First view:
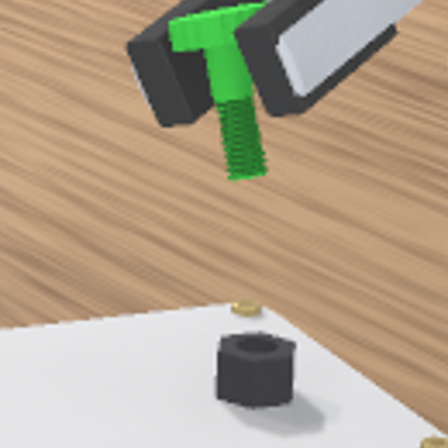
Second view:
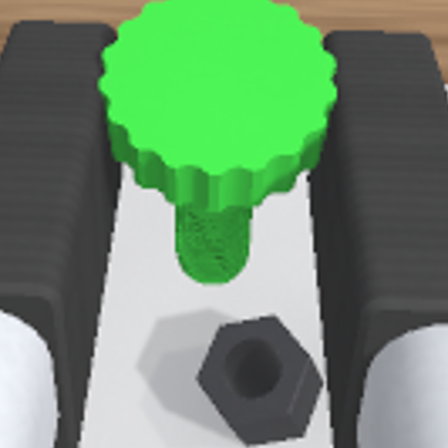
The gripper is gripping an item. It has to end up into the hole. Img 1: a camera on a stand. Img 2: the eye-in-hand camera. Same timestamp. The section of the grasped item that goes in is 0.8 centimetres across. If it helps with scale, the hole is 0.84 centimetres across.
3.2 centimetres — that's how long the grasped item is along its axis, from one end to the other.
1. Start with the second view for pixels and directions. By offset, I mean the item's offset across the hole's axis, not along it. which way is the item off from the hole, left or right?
right
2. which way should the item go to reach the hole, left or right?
left
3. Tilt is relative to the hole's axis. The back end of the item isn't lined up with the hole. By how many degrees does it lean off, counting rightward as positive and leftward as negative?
+17°
